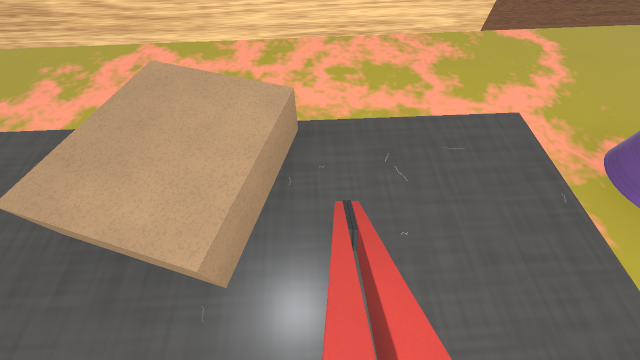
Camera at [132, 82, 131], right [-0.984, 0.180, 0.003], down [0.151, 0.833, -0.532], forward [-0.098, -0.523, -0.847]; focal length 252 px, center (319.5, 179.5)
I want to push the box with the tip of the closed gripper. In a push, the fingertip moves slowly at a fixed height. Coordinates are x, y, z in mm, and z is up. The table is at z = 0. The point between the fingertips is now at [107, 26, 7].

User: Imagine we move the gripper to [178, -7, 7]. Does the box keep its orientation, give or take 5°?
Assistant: Yes
